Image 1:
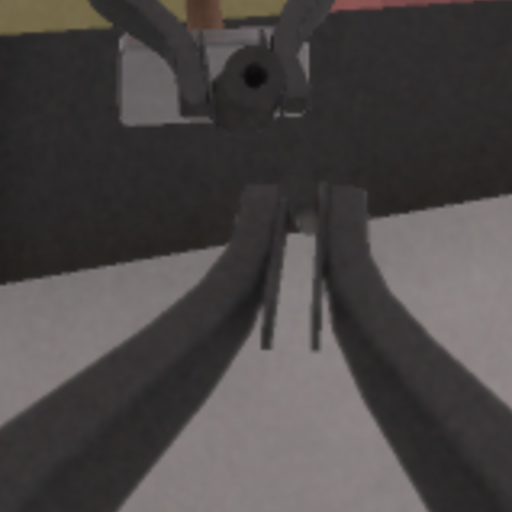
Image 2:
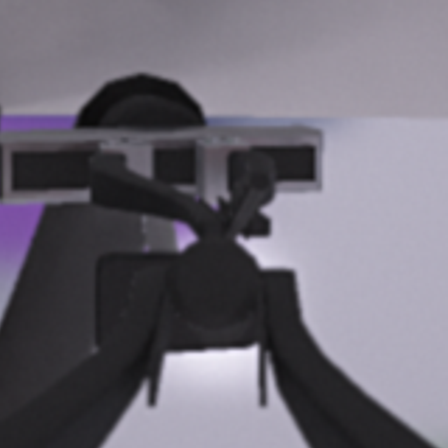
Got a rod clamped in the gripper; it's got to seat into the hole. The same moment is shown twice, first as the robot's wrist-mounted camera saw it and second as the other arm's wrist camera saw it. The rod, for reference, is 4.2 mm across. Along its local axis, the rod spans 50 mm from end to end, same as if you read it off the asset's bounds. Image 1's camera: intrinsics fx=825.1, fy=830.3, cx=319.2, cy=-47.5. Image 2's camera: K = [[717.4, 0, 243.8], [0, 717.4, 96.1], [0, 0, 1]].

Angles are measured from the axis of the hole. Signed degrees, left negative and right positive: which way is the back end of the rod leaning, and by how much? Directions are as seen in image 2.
-12°

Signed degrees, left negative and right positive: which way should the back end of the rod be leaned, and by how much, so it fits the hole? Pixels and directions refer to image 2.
+12°

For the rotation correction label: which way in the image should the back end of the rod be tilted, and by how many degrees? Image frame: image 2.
Right, 12°

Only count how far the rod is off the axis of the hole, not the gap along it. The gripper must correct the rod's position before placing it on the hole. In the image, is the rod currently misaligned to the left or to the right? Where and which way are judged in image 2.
To the right

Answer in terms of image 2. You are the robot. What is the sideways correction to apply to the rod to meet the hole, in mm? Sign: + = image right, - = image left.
-8.2 mm

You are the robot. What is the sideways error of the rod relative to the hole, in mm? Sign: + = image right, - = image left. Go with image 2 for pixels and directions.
+8.2 mm

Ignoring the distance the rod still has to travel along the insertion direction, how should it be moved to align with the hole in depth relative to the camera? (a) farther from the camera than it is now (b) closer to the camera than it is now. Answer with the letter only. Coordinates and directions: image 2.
b

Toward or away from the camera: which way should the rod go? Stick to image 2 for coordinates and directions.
Toward the camera

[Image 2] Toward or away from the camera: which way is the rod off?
Away from the camera
